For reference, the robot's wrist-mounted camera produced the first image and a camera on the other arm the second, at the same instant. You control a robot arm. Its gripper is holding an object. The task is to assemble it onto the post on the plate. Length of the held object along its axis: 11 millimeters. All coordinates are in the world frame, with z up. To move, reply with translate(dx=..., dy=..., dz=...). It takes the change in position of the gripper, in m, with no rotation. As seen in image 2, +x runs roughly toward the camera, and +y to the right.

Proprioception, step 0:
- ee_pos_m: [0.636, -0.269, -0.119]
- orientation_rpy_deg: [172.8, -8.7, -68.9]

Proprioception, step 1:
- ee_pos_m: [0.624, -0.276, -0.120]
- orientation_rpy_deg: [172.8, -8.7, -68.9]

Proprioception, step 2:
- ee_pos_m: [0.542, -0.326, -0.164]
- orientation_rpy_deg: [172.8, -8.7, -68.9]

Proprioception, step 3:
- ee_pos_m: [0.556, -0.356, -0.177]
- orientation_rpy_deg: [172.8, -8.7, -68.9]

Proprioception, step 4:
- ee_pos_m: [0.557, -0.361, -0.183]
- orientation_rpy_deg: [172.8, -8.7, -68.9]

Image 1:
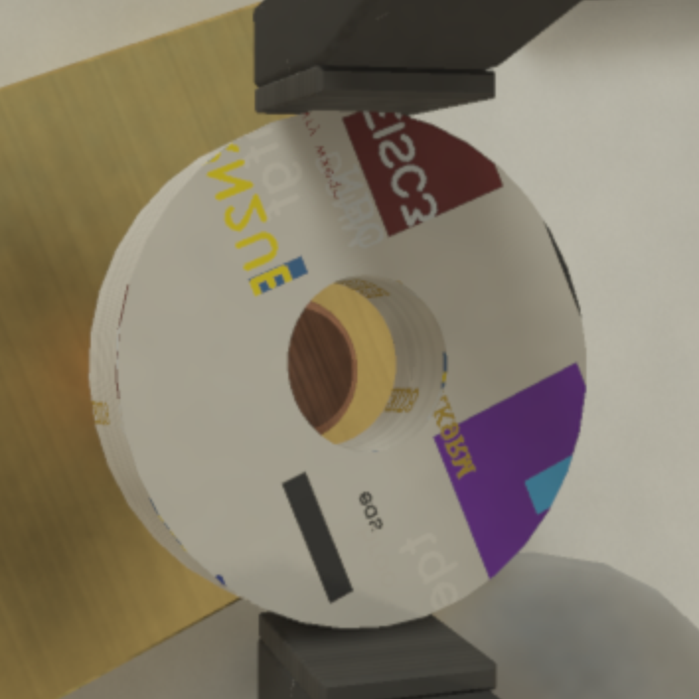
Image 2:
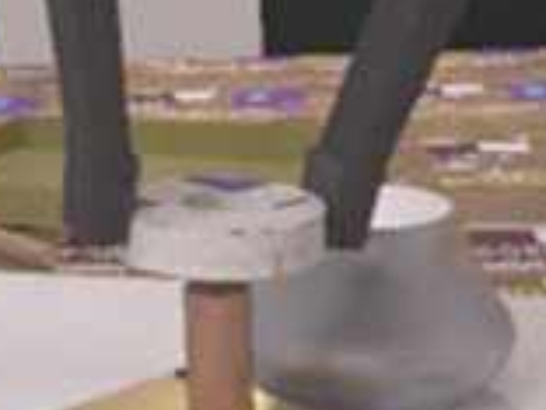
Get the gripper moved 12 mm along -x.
translate(dx=-0.012, dy=0.000, dz=0.000)
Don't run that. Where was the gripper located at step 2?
[0.542, -0.326, -0.164]
